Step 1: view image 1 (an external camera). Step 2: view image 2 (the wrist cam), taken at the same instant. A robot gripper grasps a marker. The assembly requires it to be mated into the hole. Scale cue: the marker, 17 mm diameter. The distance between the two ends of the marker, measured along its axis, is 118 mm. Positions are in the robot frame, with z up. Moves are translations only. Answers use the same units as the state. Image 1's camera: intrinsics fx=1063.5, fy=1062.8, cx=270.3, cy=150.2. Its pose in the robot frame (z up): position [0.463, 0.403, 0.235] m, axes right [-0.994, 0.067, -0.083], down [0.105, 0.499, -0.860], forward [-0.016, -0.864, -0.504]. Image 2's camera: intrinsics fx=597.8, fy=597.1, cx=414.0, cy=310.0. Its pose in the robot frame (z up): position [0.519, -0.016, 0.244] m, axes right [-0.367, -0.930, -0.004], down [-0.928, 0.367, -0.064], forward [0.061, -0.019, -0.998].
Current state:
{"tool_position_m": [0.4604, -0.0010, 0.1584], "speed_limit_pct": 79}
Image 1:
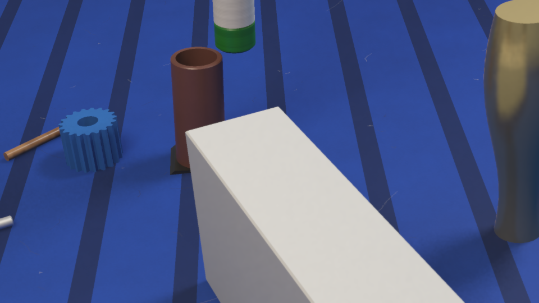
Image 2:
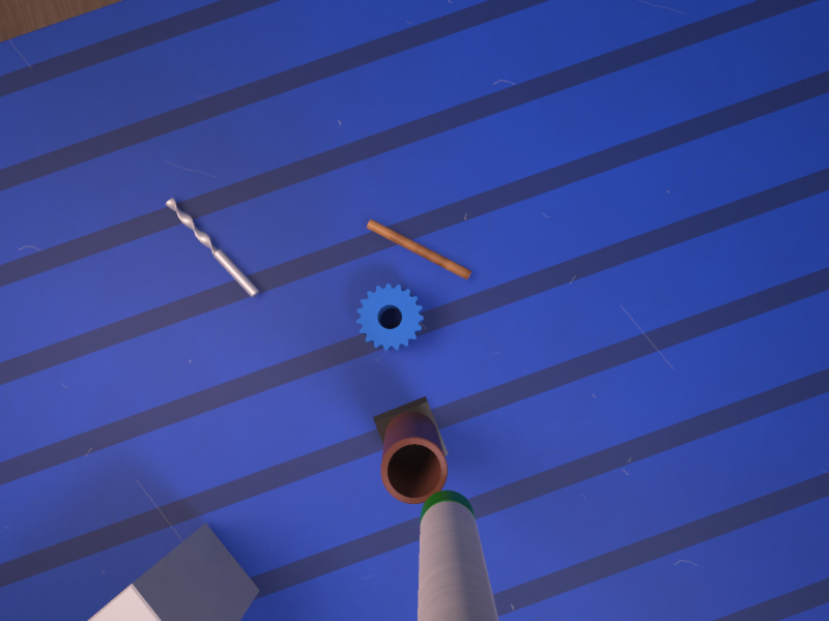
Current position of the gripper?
[0.4604, -0.0010, 0.1584]
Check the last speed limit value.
79%
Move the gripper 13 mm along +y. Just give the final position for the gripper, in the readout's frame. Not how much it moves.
[0.4604, 0.0120, 0.1584]
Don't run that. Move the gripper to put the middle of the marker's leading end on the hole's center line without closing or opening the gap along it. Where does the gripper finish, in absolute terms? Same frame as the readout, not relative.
[0.4768, 0.0037, 0.1596]
